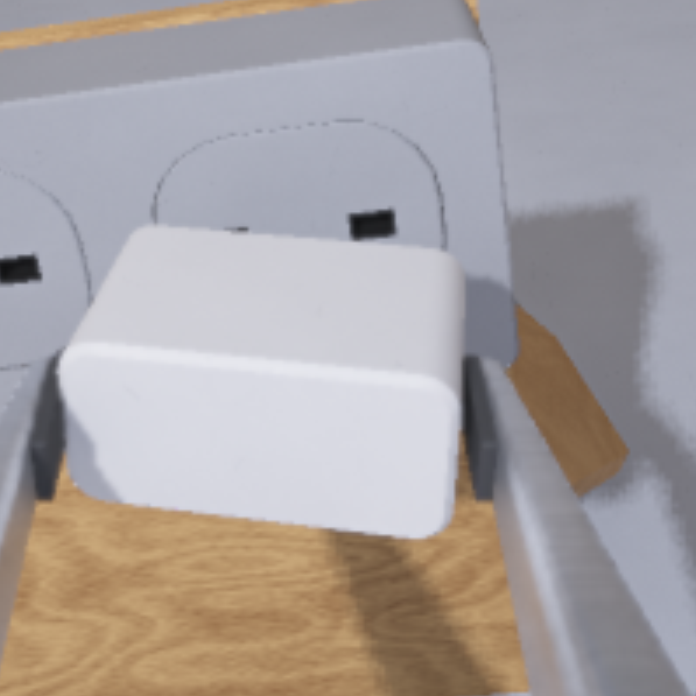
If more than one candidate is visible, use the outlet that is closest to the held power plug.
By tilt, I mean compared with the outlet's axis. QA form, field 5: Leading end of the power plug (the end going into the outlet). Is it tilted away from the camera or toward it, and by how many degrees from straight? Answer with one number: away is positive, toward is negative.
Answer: -2°

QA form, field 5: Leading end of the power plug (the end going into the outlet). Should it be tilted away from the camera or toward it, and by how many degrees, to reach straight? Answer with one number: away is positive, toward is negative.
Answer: 2°

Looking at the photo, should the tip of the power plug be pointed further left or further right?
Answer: It should be pointed further left.

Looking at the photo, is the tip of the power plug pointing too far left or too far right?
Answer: It's pointing too far right.

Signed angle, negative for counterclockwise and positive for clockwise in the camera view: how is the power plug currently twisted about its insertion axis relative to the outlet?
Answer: 9°

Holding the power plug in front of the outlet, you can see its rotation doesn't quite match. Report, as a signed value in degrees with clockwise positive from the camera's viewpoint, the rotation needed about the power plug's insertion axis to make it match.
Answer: -9 degrees

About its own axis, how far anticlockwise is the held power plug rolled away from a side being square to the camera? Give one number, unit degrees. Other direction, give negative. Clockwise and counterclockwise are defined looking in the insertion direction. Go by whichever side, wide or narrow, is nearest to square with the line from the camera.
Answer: 13

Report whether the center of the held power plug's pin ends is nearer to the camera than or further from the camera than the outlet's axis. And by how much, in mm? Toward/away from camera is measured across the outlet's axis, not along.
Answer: 0 mm

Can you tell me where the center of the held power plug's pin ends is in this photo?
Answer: [309, 248]

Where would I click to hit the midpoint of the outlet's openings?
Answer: [299, 234]

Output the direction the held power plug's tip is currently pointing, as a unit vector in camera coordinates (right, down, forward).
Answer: [0.17, -0.38, 0.91]

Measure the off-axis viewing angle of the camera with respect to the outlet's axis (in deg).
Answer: 28

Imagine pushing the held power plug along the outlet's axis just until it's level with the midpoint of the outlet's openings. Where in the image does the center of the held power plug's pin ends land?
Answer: [309, 236]
